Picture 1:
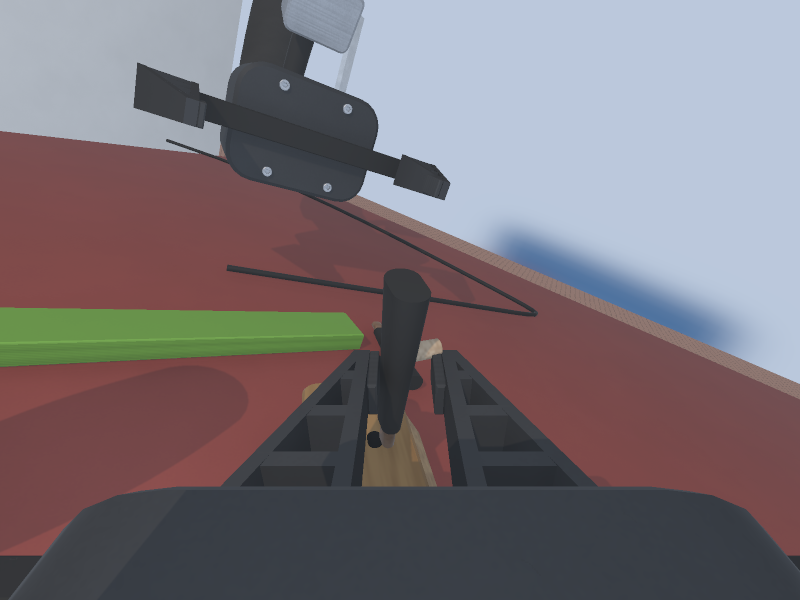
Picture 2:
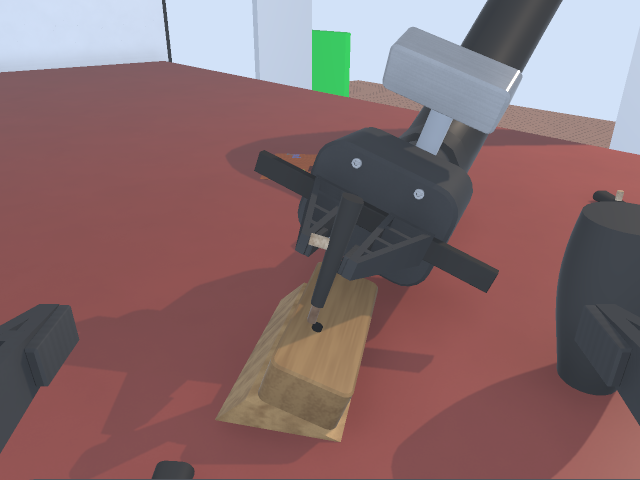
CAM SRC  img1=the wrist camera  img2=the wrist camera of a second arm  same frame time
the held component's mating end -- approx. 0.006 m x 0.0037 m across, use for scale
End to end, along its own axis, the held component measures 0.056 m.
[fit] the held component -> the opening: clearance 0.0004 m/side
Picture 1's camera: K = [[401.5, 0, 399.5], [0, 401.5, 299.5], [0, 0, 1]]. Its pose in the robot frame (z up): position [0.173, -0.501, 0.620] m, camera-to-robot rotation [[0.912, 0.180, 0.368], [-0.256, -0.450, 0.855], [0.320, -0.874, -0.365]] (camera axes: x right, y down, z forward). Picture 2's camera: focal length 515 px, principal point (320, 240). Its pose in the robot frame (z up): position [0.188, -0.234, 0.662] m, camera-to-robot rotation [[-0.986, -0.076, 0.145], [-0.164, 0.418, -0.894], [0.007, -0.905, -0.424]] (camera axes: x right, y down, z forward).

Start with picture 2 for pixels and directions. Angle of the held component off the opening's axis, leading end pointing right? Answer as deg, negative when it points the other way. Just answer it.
4
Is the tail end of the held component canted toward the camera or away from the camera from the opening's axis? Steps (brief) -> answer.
Leading end at (311, 320)
50 mm back along its center line: (348, 212)
If it were straight, that would be at (353, 222)
The difference has a component of 8.9 px away from the camera
At about 1.05 px/mm, that's 8.9 / 1.05 = 8.5 mm
Its tail end leans asin(8.5 / 50) = 10° that way, so its leading end points toward the camera
Answer: Away
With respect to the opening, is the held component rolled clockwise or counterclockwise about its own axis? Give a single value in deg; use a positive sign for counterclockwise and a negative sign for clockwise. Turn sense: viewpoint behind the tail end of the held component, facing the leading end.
8
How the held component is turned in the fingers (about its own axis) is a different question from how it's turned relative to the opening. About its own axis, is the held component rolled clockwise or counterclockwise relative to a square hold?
Counterclockwise
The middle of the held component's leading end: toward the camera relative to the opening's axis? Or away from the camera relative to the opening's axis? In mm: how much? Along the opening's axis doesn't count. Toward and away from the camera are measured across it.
Away, 1.6 mm
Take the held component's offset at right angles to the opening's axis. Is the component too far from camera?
Yes
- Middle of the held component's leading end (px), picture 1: (386, 440)
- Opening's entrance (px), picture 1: (374, 439)
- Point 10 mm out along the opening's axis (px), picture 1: (373, 414)
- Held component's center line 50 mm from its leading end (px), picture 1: (404, 307)
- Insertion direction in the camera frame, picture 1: [0.00, 0.89, 0.45]
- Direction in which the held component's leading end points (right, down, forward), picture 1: [-0.10, 0.81, 0.58]
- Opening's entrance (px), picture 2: (317, 327)
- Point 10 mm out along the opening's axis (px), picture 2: (325, 309)
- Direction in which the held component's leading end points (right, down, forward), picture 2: [-0.30, 0.91, 0.30]
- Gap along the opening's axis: 0.7 mm
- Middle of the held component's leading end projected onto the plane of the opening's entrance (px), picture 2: (310, 321)
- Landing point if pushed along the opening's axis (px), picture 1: (386, 441)
